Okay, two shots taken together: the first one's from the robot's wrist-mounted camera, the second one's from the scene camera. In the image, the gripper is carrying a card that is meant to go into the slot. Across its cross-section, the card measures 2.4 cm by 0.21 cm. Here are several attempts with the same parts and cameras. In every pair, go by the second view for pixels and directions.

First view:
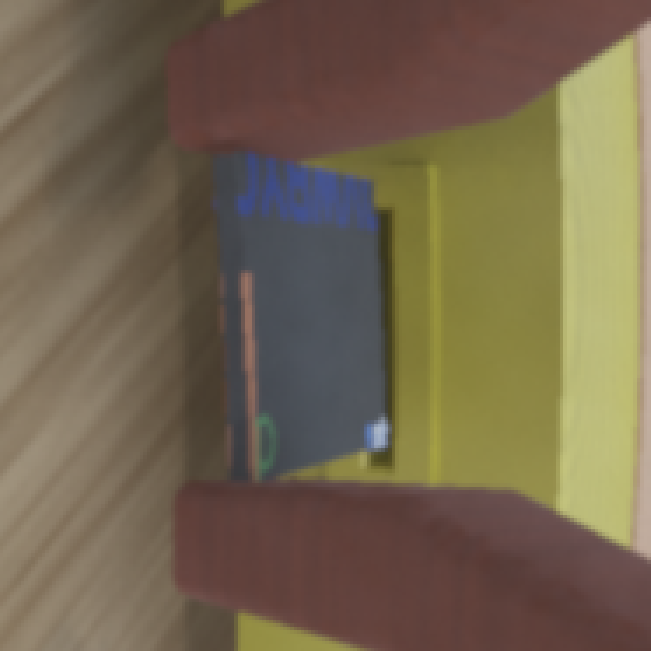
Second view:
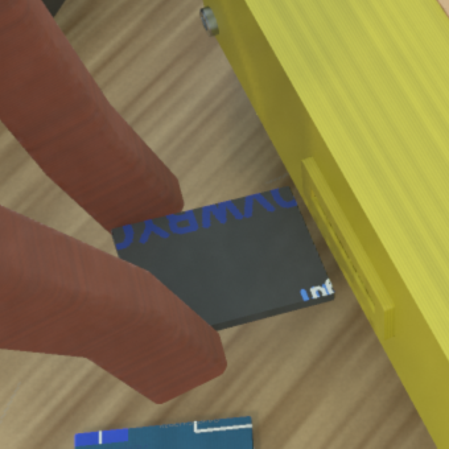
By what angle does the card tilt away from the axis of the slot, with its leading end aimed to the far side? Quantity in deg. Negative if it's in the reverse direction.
2
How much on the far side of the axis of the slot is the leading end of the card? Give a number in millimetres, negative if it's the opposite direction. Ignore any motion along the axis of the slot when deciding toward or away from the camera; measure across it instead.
0.4
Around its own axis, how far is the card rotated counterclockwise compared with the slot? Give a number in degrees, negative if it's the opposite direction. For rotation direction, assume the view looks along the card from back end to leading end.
4
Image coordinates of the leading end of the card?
[311, 241]
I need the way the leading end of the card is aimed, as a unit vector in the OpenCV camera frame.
[0.94, -0.22, 0.25]

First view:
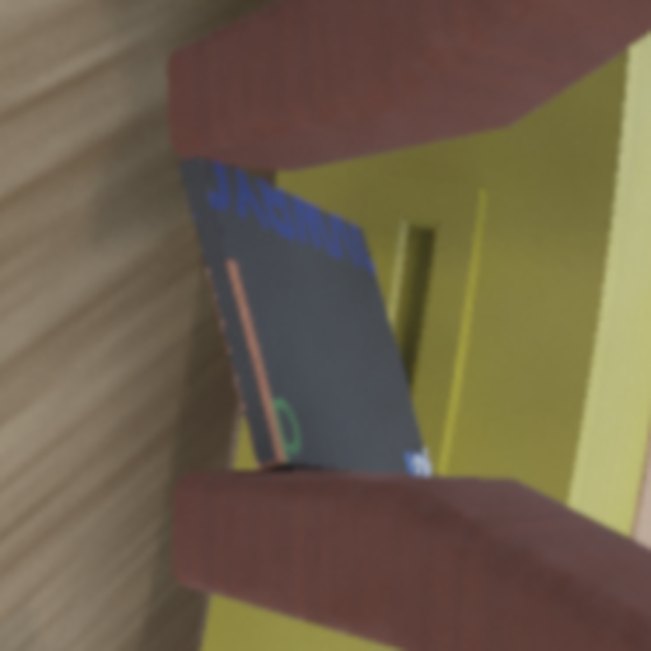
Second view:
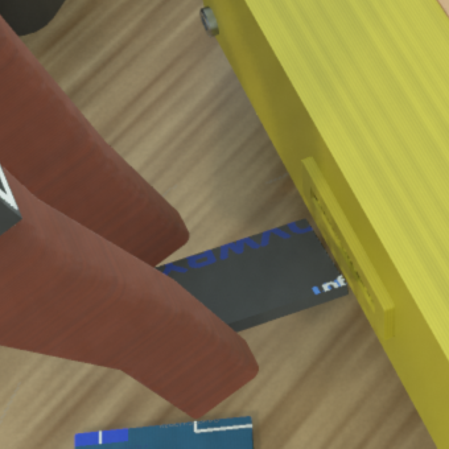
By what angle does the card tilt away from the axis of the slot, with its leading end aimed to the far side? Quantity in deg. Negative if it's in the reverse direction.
-2
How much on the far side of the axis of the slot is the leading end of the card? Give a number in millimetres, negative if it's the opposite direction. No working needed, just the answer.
0.1
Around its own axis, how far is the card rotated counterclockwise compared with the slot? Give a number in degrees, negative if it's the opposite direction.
28
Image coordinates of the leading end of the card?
[326, 254]
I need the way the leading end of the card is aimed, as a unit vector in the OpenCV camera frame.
[0.94, -0.30, 0.18]

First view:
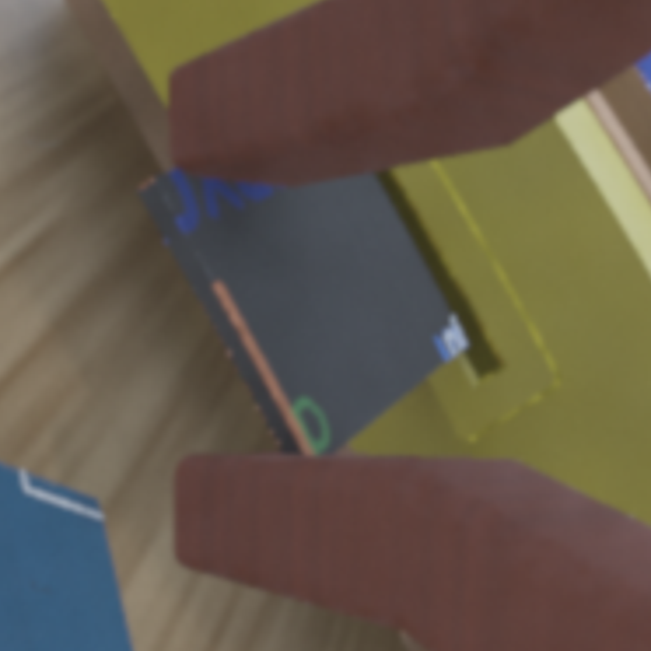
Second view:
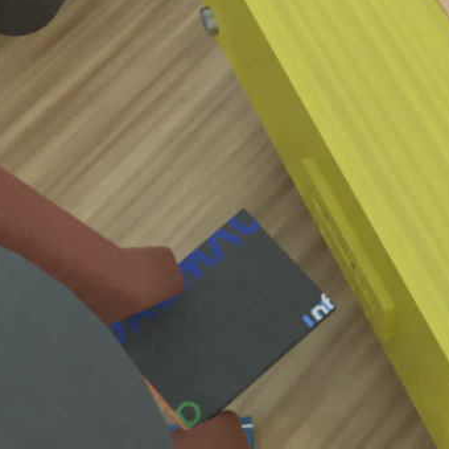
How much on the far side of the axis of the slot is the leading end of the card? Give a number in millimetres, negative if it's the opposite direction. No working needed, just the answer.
-0.4
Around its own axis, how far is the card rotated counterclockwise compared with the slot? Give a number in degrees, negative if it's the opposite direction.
-7
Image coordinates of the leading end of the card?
[289, 257]
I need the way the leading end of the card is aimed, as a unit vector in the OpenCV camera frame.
[0.75, -0.64, 0.19]
